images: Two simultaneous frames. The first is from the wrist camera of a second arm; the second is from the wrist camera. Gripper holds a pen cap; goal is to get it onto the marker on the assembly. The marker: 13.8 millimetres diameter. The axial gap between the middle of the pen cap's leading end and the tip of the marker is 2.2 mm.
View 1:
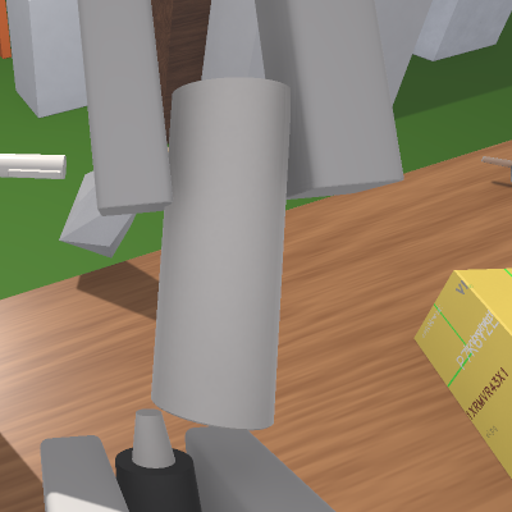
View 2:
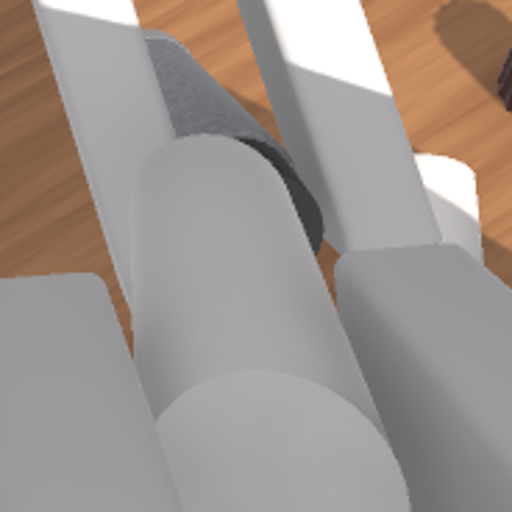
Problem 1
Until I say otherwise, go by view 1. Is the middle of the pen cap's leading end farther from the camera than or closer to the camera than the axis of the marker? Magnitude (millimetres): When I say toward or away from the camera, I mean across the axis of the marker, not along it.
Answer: 5 mm closer
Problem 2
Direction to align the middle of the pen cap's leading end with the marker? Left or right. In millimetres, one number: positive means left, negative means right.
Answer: 9
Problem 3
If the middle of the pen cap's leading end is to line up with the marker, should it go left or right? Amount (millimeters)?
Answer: 9 mm left
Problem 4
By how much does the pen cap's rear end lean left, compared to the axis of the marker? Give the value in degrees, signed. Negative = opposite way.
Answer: -10
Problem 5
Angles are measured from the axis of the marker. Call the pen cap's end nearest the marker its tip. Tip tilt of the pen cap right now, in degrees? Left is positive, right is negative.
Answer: +10°
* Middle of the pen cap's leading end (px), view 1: (209, 409)
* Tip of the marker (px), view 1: (148, 412)
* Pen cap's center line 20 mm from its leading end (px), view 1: (218, 277)
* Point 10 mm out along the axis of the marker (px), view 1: (142, 351)
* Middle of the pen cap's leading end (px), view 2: (210, 213)
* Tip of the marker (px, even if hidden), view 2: (291, 255)
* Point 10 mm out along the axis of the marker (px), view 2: (324, 296)
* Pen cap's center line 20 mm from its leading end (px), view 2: (228, 299)
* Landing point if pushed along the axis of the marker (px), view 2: (205, 205)
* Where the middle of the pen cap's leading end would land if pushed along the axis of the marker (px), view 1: (211, 424)
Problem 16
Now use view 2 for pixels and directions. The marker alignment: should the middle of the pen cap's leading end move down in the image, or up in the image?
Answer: Down
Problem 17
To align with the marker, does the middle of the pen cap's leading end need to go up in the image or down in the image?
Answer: Down
